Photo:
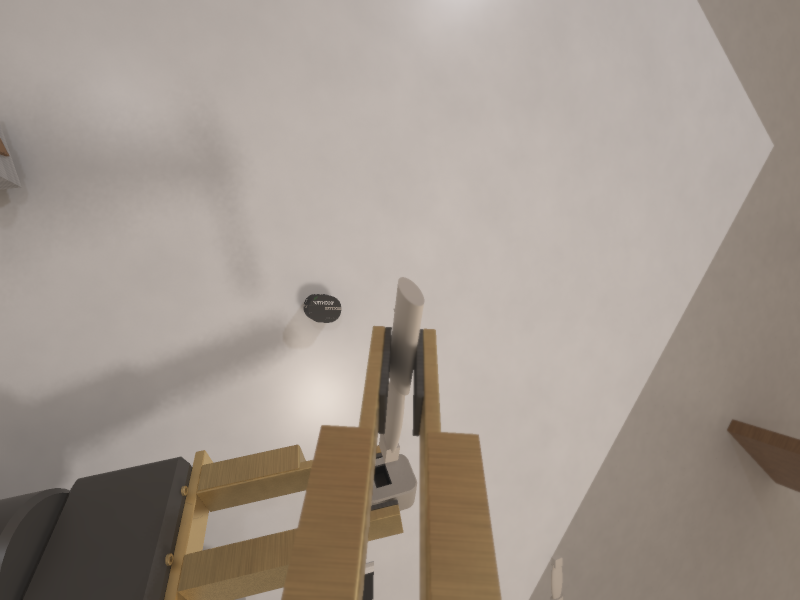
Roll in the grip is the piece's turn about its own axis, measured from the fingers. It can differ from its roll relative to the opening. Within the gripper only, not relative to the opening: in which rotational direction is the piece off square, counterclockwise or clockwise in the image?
Counterclockwise
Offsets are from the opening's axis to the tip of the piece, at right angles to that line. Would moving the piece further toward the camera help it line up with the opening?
No
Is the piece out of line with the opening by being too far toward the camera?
Yes
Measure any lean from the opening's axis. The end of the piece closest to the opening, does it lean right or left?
It leans left.
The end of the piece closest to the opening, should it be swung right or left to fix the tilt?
It should be swung right.
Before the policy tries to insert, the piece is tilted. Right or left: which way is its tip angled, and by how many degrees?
Left, 2 degrees
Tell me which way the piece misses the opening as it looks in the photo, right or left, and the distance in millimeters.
Right, 2.9 millimeters
